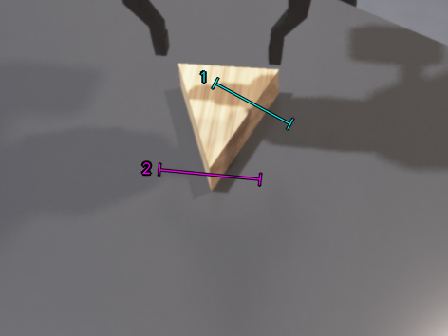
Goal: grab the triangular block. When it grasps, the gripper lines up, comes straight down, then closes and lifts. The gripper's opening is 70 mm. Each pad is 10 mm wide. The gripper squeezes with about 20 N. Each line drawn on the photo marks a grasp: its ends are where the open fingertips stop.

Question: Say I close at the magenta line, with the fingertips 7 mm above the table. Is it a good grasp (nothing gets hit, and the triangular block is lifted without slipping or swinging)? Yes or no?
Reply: Yes
